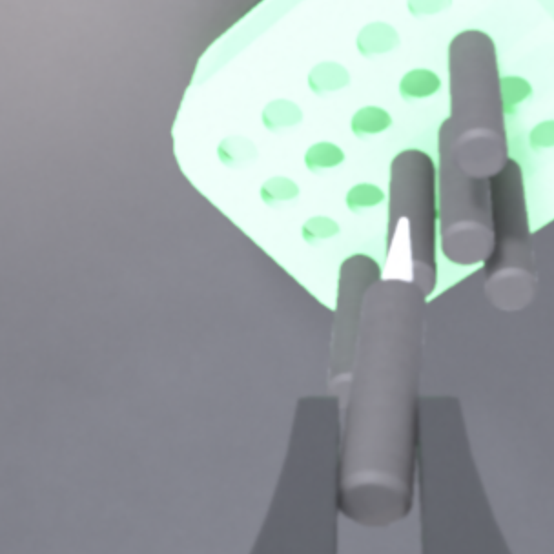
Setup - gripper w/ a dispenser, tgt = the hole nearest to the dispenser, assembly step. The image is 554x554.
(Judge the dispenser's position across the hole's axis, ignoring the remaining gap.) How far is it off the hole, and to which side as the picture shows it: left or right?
3 mm to the left
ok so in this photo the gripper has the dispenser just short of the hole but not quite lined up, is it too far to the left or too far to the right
too far to the left
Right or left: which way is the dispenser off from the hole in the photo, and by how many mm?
Left, 3 mm
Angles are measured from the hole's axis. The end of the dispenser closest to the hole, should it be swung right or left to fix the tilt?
It should be swung left.
